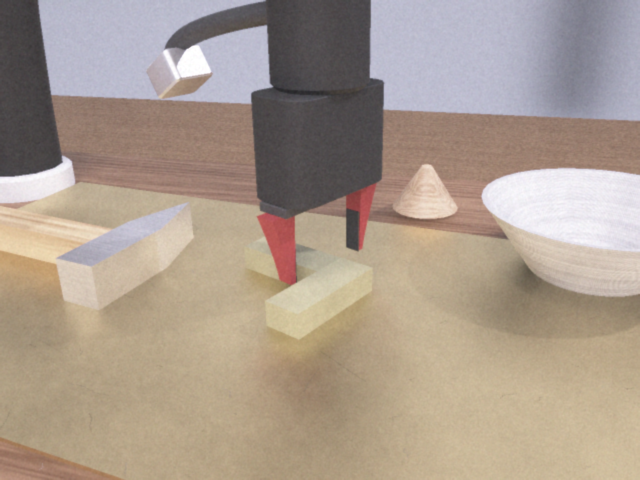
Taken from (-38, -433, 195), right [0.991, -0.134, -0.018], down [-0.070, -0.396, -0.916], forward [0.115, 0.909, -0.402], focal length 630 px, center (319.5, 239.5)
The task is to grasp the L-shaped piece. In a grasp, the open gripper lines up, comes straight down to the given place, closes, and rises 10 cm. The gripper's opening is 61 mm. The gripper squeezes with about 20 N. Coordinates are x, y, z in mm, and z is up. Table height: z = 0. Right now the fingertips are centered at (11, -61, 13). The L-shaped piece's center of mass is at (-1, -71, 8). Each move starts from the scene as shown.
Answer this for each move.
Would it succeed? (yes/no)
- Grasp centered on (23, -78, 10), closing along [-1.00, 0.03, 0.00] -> yes
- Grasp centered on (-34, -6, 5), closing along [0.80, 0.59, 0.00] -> no
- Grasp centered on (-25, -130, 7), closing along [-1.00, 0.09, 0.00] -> no
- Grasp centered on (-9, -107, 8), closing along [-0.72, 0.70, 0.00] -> yes
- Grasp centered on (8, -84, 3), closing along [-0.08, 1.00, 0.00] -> no
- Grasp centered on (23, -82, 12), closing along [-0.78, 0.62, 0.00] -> no
